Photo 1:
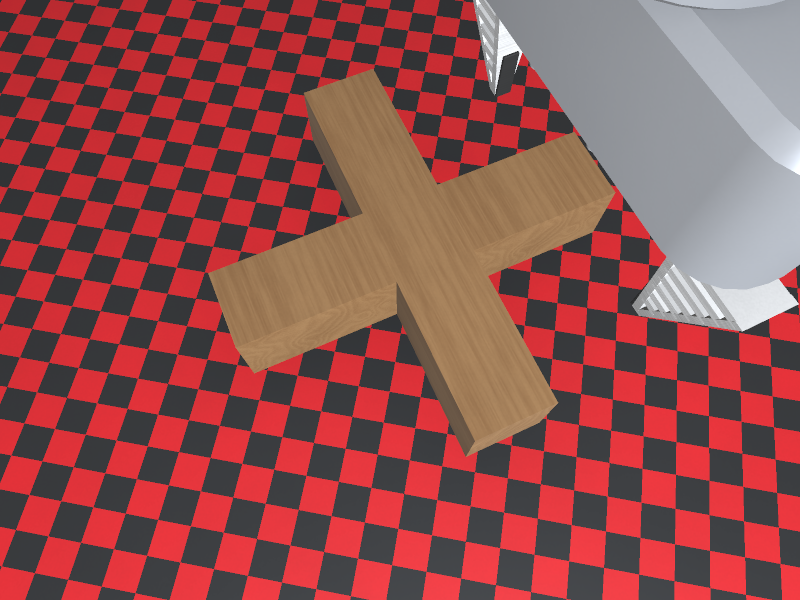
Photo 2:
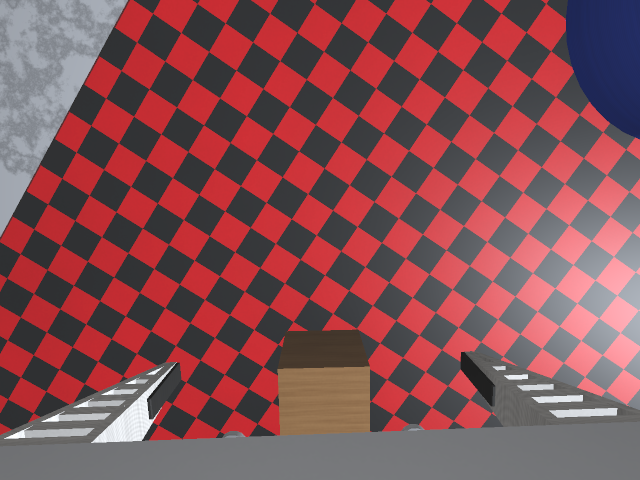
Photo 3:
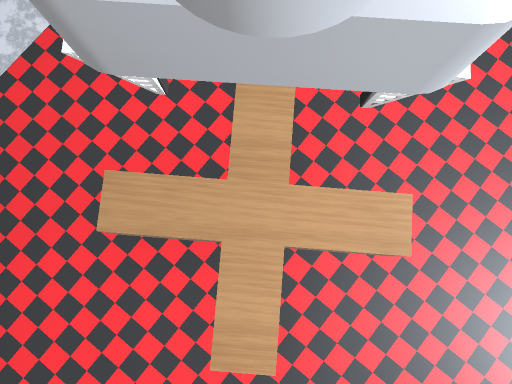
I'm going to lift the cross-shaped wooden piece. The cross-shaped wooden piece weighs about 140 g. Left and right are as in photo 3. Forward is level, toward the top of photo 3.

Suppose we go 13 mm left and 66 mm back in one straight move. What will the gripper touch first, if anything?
The cross-shaped wooden piece
